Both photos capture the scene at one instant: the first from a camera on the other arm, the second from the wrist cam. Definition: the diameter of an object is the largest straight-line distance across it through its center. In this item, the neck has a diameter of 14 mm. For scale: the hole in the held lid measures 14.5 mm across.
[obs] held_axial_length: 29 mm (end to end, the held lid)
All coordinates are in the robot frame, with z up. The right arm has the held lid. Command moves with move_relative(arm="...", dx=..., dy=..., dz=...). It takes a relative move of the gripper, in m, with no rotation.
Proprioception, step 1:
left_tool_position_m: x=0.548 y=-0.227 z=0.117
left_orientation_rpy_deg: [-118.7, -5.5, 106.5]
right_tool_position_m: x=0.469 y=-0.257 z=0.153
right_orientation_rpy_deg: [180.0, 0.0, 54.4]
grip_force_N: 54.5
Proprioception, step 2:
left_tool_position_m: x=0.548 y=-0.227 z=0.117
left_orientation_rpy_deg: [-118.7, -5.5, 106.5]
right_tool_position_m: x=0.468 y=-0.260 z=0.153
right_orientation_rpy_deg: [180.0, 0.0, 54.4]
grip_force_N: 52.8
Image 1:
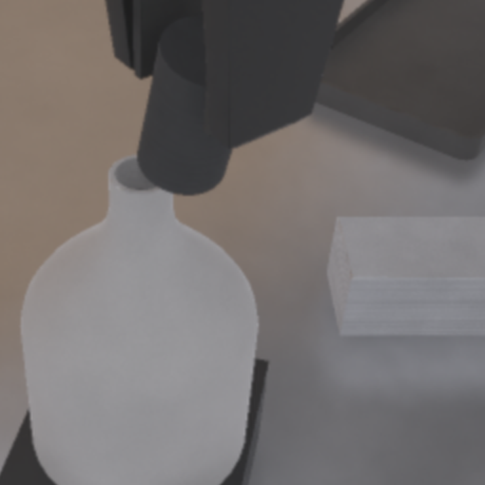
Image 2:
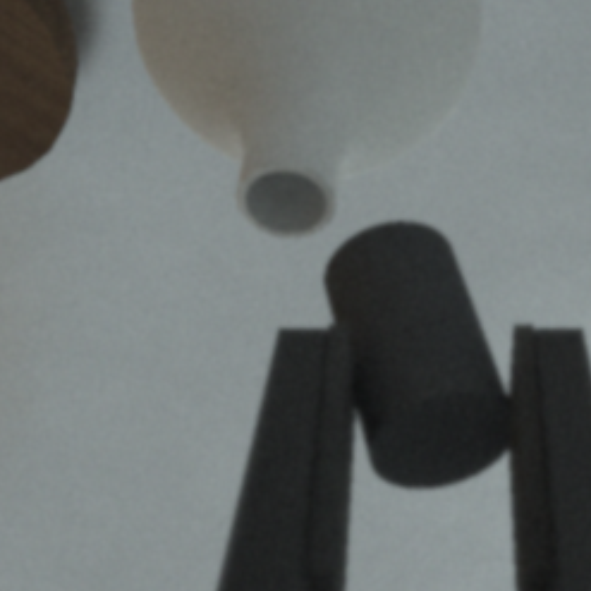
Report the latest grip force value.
52.8 N
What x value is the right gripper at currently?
0.468
